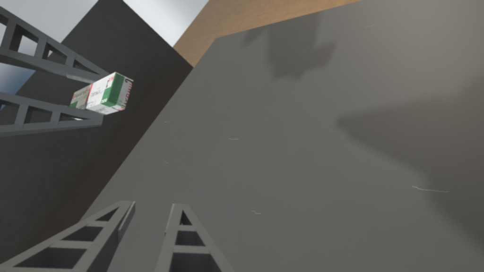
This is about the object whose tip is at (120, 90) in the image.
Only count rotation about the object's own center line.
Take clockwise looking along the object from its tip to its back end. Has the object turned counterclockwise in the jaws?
No
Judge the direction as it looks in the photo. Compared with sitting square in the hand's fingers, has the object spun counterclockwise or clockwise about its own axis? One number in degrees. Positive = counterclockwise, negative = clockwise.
-5
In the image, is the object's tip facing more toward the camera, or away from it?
Toward
